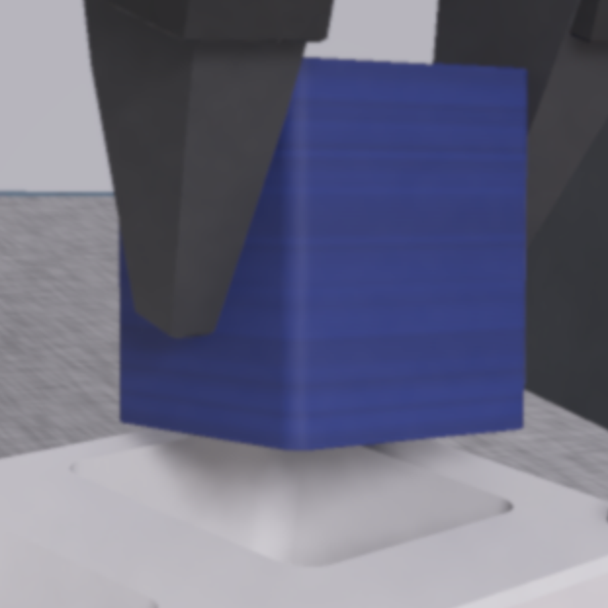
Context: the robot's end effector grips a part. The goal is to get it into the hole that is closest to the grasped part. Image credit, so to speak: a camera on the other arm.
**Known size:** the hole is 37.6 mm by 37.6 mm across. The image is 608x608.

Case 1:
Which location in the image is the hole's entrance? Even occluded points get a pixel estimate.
(292, 486)
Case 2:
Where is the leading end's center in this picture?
(319, 425)
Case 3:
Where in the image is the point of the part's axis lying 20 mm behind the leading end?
(319, 250)
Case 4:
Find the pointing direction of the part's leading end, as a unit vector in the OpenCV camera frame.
[0.00, 1.00, 0.06]
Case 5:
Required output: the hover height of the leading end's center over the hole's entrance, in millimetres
5.3
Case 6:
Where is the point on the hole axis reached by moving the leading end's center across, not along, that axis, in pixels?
(297, 440)
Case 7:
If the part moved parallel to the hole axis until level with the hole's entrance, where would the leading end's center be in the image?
(314, 470)
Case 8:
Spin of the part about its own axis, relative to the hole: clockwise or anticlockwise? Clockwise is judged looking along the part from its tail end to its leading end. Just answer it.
clockwise
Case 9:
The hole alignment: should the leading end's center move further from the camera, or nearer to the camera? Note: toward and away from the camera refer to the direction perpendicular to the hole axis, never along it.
nearer
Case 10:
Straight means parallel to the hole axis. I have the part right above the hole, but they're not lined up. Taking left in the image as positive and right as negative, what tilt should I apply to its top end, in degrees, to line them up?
-6°
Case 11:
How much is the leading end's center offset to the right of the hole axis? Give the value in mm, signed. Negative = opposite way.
2.2
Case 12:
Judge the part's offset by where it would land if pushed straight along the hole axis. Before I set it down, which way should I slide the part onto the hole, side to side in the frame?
Left
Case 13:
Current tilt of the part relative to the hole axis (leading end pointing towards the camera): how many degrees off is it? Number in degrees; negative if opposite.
10
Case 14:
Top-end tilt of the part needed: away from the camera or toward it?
The top end needs tilting 10° toward the camera.
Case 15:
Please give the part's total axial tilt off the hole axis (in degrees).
12
